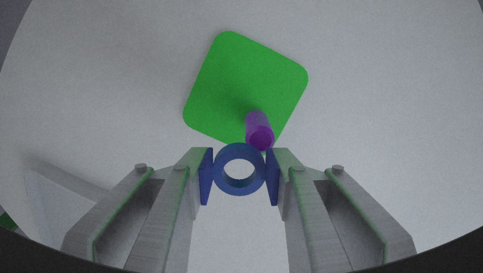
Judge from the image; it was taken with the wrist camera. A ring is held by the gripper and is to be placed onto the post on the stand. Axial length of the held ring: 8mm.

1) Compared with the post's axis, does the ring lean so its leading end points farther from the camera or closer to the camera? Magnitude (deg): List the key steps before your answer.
Leading end at x=239, y=165
10 mm back along its center line: x=239, y=175
If it were straight, that would be at x=239, y=175
The difference has a component of 0.1 px closer to the camera
At about 1.81 px/mm, that's 0.1 / 1.81 = 0.1 mm
Its rear end leans asin(0.1 / 10) = 1° that way, so its leading end points farther from the camera
=> 1° farther

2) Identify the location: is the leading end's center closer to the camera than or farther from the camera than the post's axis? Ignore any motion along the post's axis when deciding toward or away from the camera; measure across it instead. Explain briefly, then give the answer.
Leading end at x=239, y=165, post at x=260, y=141
Gap along the axis ≈ 3.7 mm
Pushed straight on, it lands at x=239, y=162
Its miss has a component of 19.6 px farther from the camera
Scale that way ≈ 1.75 px/mm
Offset = 19.6 / 1.75 = 11.2 mm
=> farther

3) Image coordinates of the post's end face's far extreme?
x=261, y=151

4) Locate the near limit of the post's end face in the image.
x=259, y=130

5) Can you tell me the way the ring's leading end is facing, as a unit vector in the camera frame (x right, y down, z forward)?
[0.01, -0.34, 0.94]

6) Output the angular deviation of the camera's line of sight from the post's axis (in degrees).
22

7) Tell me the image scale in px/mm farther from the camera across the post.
1.8

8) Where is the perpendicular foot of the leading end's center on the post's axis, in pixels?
x=261, y=144
